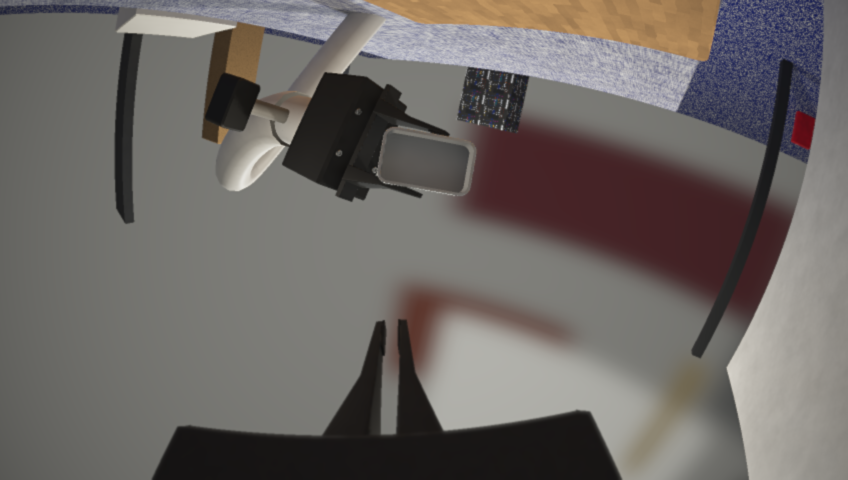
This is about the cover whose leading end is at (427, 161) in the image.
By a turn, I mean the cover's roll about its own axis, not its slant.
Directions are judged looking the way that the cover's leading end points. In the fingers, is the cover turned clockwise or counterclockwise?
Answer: Clockwise

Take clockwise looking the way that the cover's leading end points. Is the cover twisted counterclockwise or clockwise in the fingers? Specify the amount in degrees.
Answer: 14° clockwise

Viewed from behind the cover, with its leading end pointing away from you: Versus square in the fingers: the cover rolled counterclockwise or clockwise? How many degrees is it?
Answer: 14° clockwise
